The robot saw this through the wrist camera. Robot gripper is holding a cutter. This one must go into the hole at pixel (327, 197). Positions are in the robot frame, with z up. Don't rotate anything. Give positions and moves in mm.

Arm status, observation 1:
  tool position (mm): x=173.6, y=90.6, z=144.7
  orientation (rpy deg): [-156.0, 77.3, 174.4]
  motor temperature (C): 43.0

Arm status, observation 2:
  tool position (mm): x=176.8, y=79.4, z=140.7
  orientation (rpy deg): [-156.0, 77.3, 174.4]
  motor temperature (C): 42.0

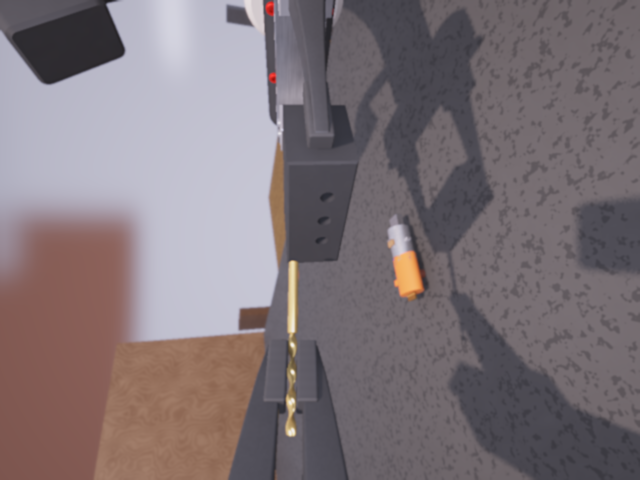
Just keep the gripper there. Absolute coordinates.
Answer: x=176.8, y=79.4, z=140.7

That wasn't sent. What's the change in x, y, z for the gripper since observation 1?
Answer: x=3.2, y=-11.2, z=-4.0

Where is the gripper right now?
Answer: x=176.8, y=79.4, z=140.7
